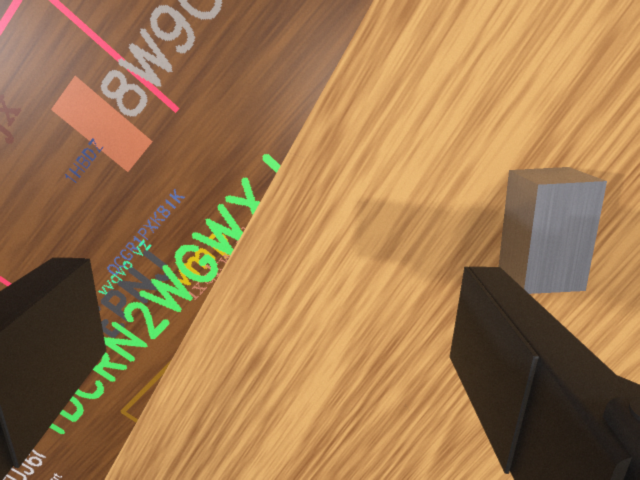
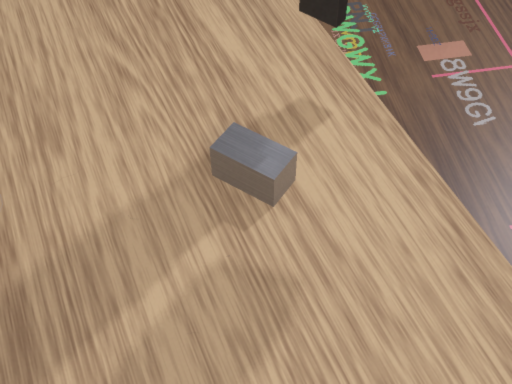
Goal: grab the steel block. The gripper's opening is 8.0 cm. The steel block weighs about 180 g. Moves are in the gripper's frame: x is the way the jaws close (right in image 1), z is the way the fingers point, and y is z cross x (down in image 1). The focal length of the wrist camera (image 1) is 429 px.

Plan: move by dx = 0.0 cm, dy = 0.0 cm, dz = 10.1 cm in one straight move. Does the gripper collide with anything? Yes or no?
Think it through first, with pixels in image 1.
Path of the gripper's tip: (279, 310) to (296, 193)
Height above the table: 8.2 cm to -1.9 cm
After 8.3 cm, a finger hits the table at (397, 179).
Answer: Yes
